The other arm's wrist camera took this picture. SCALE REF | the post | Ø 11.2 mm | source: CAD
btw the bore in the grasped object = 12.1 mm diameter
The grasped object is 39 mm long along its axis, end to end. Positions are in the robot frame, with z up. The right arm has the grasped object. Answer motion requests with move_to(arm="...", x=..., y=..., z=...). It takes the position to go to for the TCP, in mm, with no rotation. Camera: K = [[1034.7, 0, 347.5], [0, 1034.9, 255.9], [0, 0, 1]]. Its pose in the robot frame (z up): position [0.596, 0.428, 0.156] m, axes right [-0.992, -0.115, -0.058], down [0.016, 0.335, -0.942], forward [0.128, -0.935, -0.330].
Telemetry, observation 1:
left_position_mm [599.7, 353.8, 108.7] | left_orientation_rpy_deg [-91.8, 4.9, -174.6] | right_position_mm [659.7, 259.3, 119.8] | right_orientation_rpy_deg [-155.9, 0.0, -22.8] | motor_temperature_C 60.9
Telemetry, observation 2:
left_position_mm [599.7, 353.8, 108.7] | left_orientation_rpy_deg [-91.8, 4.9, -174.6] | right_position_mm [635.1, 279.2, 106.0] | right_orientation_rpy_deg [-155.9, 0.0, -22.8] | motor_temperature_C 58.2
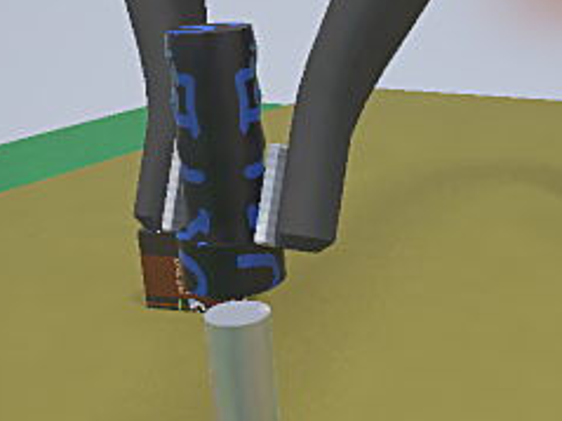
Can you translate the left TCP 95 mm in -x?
move_to(arm="left", x=504.7, y=353.8, z=108.7)
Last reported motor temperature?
58.2 C
